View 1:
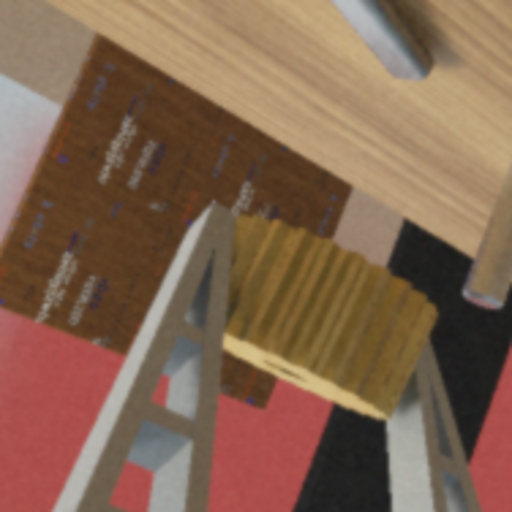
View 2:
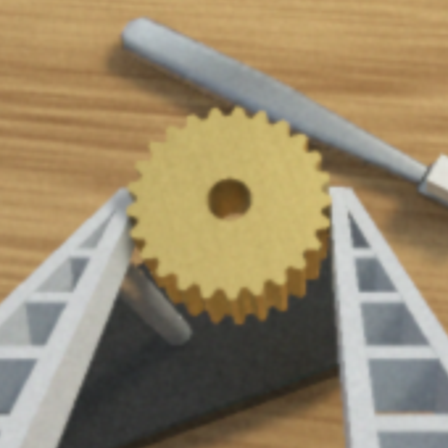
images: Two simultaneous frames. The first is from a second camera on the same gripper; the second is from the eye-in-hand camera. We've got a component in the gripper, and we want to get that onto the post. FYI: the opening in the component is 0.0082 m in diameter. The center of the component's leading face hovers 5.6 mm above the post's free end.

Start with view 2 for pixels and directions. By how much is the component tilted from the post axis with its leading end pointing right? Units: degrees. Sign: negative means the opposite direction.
-4
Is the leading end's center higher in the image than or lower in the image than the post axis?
higher
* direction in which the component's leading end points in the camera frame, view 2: [0.00, 0.35, 0.94]
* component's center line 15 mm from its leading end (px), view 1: x=294, y=351
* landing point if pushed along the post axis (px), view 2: x=240, y=242
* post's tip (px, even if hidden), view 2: x=108, y=260
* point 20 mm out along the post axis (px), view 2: x=77, y=228
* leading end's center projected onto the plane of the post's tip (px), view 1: x=345, y=238
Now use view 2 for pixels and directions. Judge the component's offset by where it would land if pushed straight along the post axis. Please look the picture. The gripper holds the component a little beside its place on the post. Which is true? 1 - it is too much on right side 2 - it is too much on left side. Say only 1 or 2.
1
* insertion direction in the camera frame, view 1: [0.36, -0.92, 0.15]
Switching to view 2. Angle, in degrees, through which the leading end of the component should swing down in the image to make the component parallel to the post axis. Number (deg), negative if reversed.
0
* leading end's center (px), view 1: x=333, y=269
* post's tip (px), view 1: x=481, y=302
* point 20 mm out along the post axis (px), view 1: x=441, y=410
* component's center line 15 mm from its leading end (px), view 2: x=230, y=206
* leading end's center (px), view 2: x=236, y=233
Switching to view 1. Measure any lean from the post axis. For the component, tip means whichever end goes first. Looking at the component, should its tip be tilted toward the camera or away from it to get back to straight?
toward
